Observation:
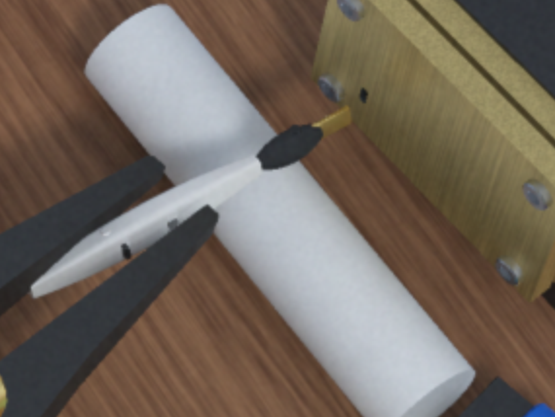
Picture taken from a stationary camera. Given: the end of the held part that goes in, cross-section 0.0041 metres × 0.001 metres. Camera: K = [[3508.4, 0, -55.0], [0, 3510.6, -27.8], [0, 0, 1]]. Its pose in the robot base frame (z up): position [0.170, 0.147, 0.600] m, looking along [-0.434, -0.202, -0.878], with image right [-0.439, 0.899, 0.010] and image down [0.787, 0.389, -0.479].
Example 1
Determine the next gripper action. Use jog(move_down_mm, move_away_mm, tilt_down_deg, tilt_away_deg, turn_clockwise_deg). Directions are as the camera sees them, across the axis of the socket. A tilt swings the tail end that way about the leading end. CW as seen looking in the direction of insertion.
jog(-1.1, 3.0, 8, -2, 24)
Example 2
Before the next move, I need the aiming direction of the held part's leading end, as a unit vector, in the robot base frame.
[-0.84, 0.55, 0.00]
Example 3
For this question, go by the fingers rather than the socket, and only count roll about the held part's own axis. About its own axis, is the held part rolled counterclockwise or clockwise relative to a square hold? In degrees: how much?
Can't tell exactly from this view: somewhere between 16° counterclockwise and 55° counterclockwise. A closer look or another angle would help.
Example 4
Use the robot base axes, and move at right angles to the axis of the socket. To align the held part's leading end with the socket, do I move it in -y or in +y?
-y
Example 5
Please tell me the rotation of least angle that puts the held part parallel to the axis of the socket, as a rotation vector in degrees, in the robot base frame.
[0, 0, 9]
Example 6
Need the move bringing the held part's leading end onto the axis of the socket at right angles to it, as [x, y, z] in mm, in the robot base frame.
[-0.8, -1.8, -2.6]
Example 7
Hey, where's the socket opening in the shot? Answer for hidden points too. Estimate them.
(363, 95)
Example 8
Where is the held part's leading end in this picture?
(349, 114)
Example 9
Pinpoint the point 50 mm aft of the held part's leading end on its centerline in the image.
(104, 247)
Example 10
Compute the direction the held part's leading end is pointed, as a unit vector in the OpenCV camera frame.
[0.86, -0.44, 0.25]
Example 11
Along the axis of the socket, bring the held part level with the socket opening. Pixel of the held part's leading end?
(372, 96)
